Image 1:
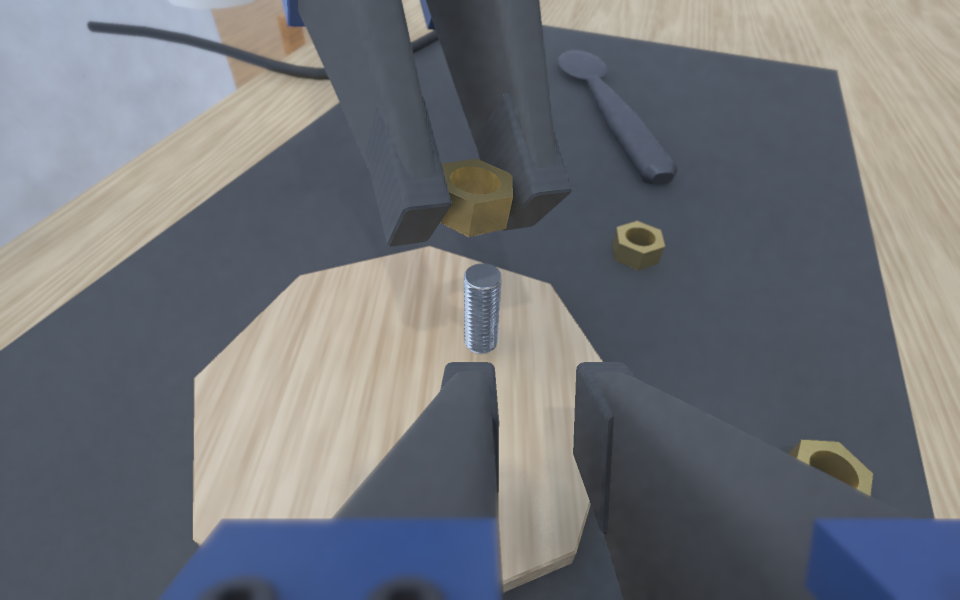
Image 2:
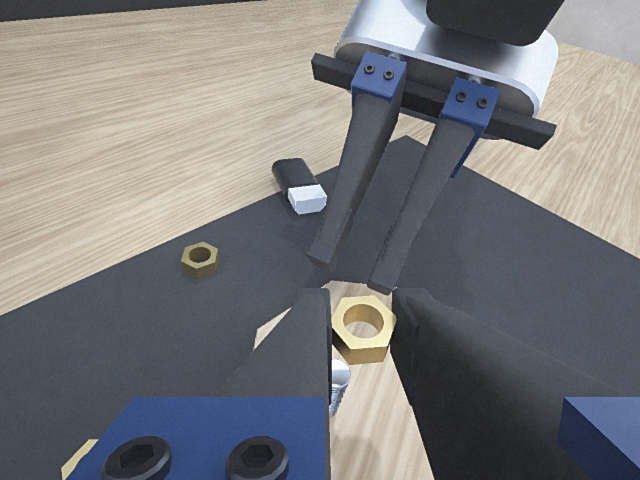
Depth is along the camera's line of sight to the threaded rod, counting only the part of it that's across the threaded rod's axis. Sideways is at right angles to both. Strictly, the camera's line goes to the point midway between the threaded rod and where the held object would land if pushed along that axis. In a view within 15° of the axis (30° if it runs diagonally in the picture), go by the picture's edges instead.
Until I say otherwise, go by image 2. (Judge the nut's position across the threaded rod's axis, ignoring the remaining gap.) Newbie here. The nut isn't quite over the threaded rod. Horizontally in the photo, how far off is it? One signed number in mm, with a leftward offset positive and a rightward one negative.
-3 mm
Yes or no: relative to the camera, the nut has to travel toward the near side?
Yes
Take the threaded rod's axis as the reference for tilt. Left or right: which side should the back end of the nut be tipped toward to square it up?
Right
